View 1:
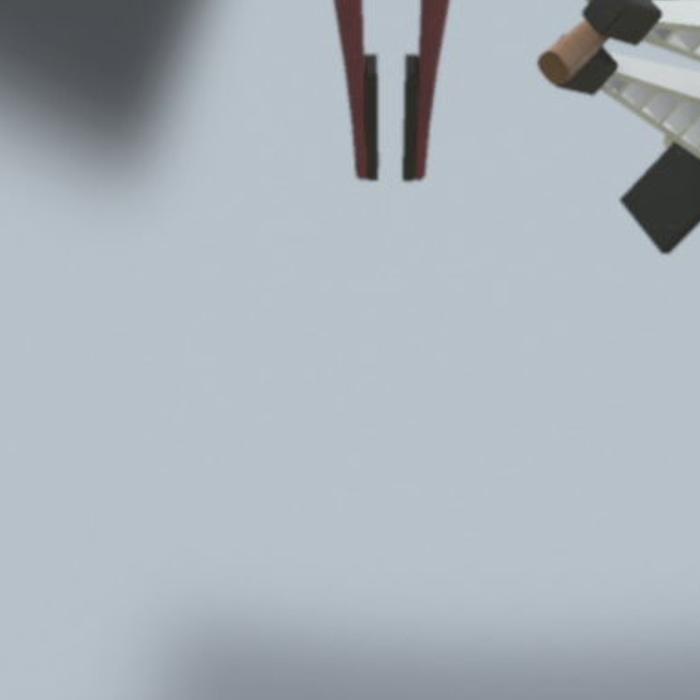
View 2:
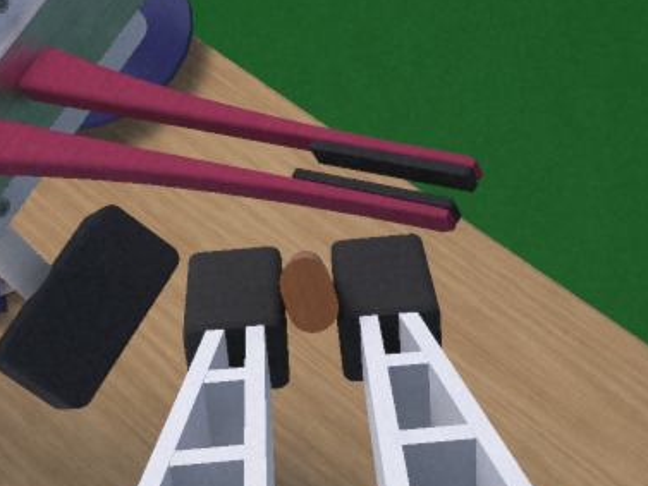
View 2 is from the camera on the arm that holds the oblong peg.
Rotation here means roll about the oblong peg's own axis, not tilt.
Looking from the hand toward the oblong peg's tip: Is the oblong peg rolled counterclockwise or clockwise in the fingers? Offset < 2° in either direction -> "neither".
Counterclockwise
